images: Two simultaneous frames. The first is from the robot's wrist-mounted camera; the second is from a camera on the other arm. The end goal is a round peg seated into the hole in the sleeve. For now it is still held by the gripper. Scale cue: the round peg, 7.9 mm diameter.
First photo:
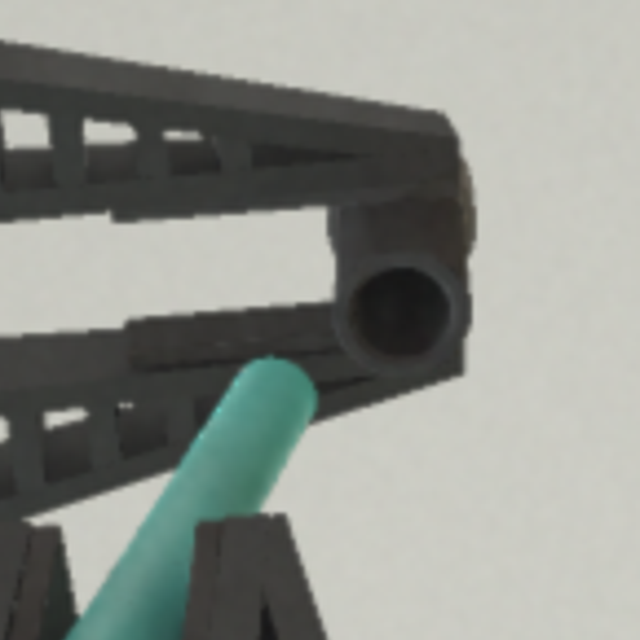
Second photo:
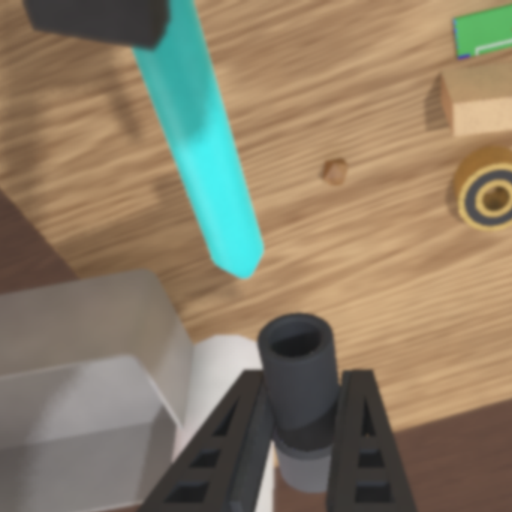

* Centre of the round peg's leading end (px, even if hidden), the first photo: x=286, y=377
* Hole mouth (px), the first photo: x=402, y=315
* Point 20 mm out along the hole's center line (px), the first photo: x=402, y=390
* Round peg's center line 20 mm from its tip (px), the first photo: x=233, y=465
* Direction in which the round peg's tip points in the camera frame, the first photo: [0.16, -0.49, 0.86]
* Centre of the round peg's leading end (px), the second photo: x=244, y=272
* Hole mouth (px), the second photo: x=295, y=336
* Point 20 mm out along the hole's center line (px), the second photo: x=279, y=251
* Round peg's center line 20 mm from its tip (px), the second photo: x=210, y=169
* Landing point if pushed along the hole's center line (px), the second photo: x=269, y=376
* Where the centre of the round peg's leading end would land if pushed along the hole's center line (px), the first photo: x=297, y=287
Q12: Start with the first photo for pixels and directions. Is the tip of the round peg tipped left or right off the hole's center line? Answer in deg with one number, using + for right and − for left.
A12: 11
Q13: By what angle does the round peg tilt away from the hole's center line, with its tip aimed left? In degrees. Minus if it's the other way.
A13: -11
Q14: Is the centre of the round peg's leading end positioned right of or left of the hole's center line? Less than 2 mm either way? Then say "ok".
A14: Left
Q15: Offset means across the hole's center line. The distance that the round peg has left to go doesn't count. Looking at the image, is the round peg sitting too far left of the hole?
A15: Yes
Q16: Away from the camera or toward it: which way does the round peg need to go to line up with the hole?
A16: away
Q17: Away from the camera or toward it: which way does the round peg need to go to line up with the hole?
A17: away
